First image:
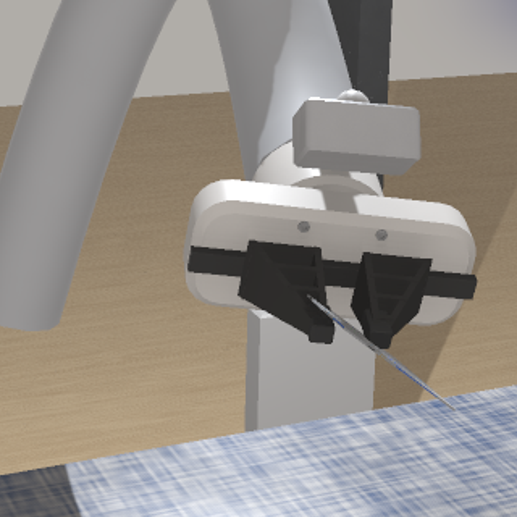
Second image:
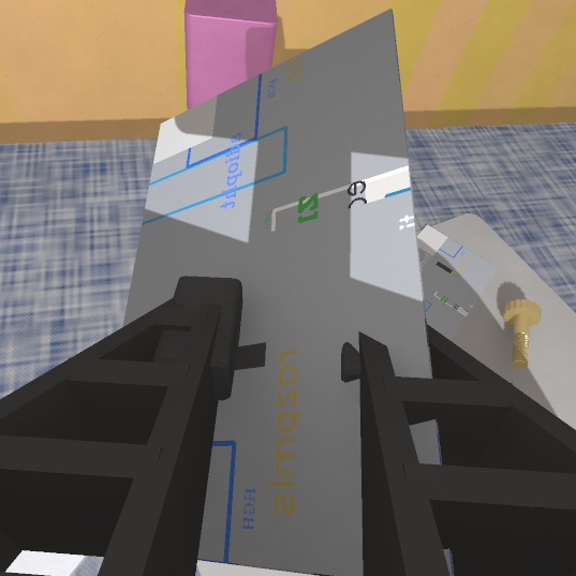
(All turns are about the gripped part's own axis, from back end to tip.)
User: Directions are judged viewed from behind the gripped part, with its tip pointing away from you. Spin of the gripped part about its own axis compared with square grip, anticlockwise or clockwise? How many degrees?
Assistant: Anticlockwise, 30°
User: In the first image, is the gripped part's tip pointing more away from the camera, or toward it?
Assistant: Toward
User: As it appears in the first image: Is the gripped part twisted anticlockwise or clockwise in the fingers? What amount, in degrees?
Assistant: Clockwise, 30°
